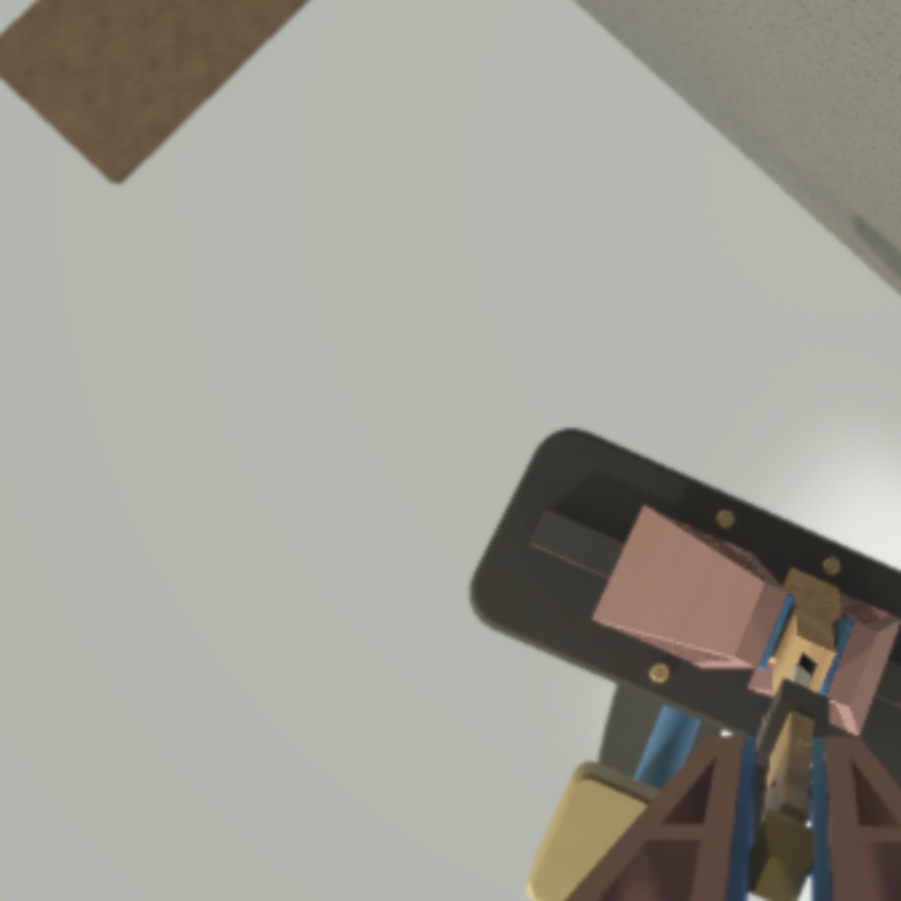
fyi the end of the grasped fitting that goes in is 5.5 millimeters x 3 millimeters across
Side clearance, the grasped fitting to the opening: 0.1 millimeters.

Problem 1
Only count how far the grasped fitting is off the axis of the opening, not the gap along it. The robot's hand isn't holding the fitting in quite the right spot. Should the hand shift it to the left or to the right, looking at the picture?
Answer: It should shift it to the right.

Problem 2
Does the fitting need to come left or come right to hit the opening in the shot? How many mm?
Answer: Right, 1.2 mm

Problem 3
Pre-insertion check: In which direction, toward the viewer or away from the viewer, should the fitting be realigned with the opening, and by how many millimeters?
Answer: Away from the viewer, 1.5 mm

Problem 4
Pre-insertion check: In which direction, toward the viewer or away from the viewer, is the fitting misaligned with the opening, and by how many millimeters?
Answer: Toward the viewer, 1.5 mm

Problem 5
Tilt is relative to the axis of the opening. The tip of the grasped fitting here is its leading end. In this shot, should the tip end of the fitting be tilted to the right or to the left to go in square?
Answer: It should be tilted to the left.
